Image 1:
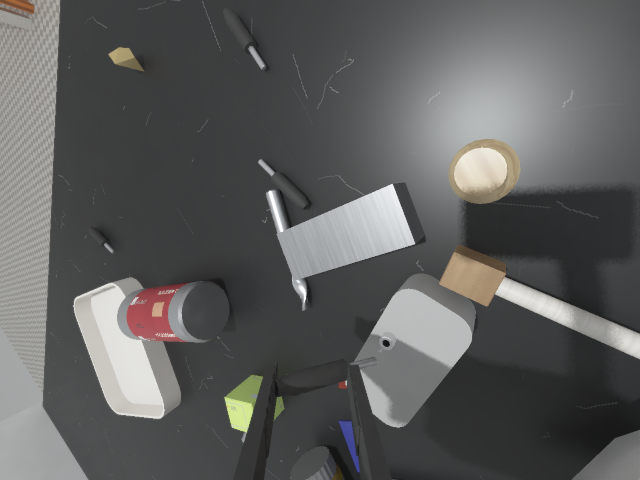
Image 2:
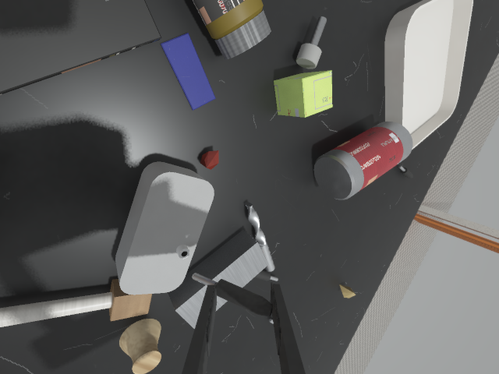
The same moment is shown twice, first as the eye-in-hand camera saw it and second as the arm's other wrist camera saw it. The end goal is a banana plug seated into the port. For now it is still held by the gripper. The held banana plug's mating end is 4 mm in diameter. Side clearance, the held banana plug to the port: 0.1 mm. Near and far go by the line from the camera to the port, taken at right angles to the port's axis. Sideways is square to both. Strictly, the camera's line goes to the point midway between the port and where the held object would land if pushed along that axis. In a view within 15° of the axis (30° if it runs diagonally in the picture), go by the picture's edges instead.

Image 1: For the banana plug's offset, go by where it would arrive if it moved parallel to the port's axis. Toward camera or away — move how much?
3 mm away from the camera.
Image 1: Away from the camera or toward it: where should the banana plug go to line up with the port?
Away from it
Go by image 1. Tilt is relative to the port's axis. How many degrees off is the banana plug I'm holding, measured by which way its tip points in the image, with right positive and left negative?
30°
